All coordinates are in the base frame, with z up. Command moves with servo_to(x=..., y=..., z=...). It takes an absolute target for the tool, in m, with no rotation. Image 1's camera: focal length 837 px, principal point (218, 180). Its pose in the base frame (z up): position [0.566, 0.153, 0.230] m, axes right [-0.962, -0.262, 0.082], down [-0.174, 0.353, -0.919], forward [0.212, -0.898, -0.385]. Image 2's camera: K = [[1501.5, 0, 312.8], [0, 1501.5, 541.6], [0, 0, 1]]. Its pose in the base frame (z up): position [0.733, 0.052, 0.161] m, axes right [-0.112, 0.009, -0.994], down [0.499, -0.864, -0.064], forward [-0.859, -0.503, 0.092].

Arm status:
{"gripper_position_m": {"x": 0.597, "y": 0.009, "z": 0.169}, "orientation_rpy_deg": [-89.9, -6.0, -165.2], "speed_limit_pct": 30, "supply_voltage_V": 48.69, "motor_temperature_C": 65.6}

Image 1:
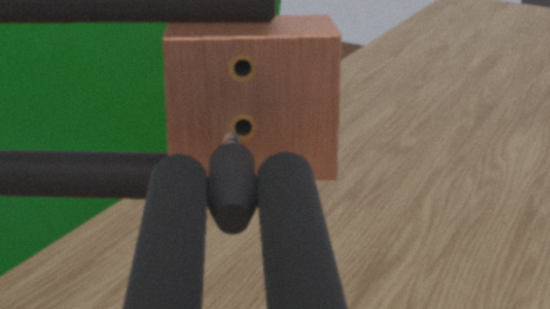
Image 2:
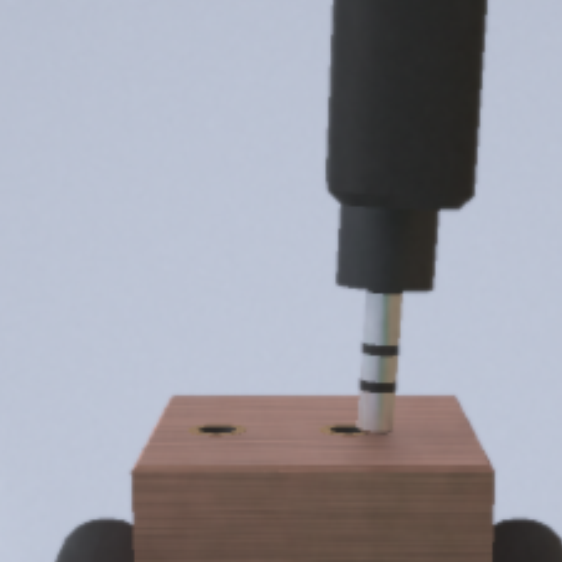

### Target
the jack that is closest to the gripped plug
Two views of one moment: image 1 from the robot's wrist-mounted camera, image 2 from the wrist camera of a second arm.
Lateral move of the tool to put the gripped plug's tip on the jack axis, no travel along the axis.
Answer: servo_to(x=0.595, y=0.008, z=0.172)
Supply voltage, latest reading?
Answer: 48.69 V
